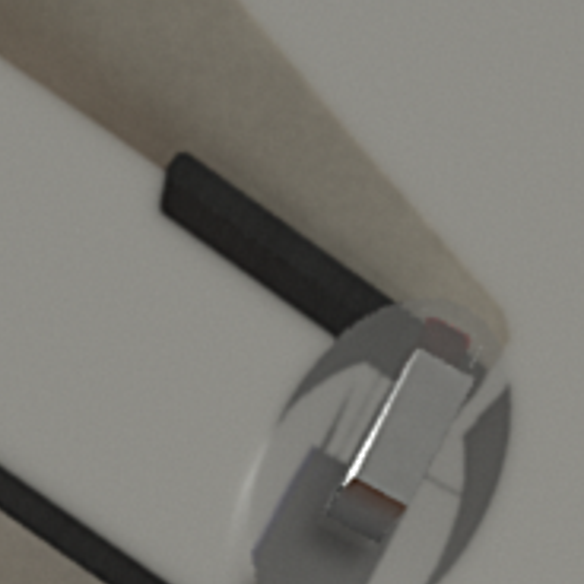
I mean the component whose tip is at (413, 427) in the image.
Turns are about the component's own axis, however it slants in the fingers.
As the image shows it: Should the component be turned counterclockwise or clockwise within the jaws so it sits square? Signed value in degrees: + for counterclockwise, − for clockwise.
-7
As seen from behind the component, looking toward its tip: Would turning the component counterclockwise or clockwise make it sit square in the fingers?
counterclockwise
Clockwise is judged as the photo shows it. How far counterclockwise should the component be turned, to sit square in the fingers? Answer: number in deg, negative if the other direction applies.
-7
